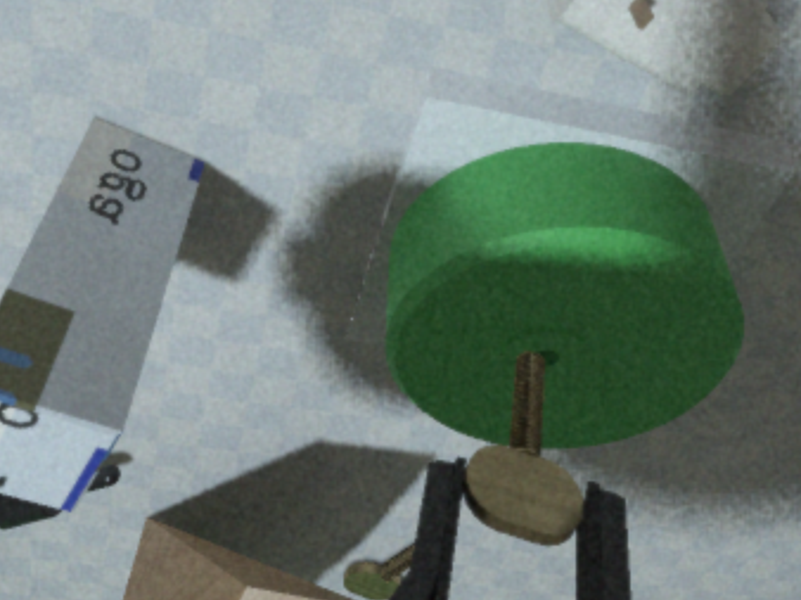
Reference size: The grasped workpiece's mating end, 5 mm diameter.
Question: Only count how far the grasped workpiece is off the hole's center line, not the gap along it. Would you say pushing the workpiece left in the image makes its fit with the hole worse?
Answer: Yes

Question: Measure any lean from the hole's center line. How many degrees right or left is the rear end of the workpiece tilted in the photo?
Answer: 7° left.

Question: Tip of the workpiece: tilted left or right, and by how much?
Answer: Right by 7°

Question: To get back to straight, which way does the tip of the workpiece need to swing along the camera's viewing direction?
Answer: Toward the camera

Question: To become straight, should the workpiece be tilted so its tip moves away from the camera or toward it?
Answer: It should be tilted so its tip moves toward the camera.

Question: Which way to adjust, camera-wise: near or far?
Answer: Far.
